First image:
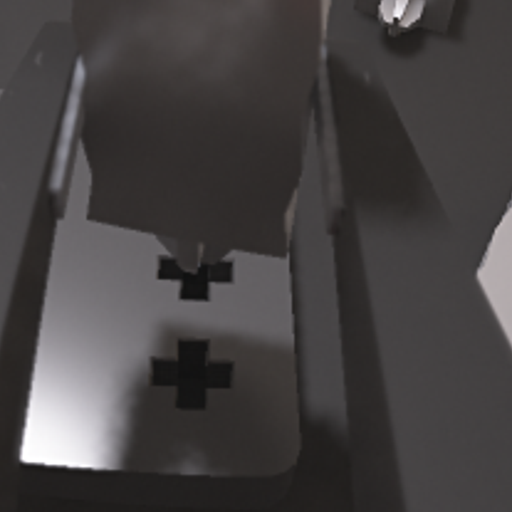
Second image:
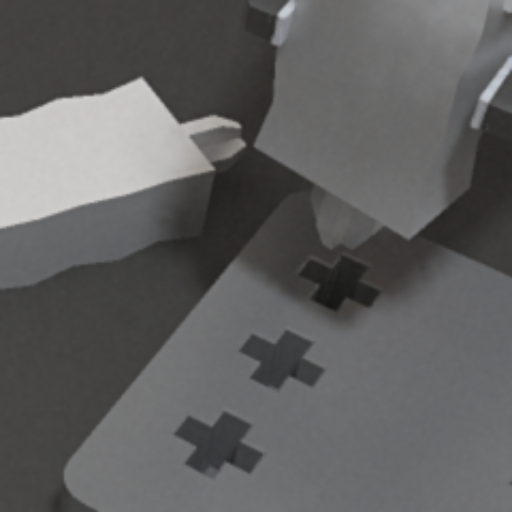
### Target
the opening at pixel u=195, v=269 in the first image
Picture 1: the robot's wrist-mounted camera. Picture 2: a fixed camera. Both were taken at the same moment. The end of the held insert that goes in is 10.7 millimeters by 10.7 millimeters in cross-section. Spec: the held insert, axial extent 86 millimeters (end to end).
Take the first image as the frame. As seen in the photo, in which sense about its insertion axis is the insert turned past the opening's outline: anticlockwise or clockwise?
clockwise

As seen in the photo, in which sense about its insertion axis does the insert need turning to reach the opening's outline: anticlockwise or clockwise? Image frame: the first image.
anticlockwise

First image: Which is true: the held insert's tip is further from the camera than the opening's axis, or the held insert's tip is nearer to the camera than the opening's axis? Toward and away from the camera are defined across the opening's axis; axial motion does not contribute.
nearer

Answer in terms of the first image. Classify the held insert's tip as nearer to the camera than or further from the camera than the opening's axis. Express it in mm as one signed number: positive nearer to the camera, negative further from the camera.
10.0

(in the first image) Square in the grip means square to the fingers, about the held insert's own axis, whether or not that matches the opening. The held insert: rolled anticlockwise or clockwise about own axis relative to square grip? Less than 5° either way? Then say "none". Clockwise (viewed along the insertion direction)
clockwise
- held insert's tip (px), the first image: [194, 256]
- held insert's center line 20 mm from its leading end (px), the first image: [198, 162]
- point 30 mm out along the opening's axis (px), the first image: [201, 145]
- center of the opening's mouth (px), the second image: [282, 358]
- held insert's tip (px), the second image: [338, 237]
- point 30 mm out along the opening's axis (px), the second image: [326, 206]
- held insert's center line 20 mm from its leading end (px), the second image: [372, 127]
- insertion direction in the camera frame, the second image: [-0.04, 0.62, 0.78]
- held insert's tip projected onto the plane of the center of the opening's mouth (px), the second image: [313, 319]
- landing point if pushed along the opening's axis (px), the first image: [191, 319]
